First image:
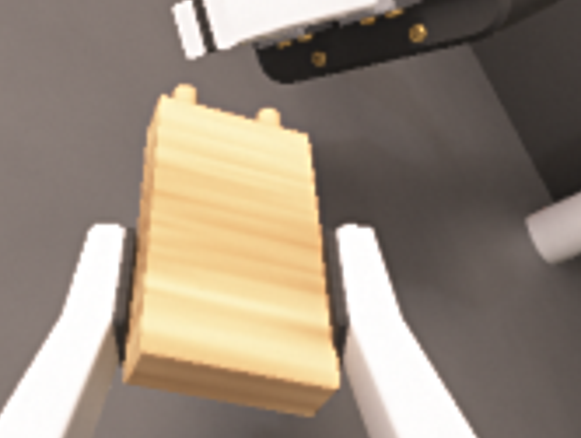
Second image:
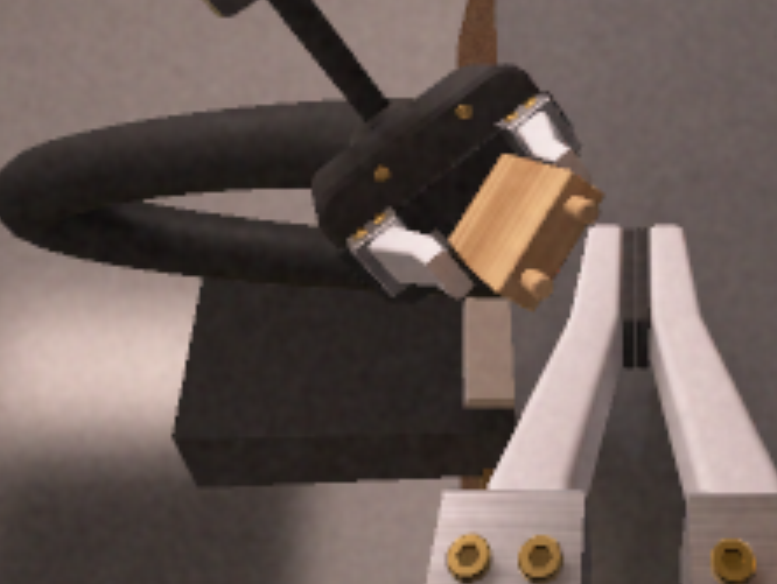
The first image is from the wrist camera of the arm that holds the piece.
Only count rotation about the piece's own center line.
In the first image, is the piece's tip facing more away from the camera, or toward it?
Away

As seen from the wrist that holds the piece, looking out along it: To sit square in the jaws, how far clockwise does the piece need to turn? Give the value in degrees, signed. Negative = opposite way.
-20.0
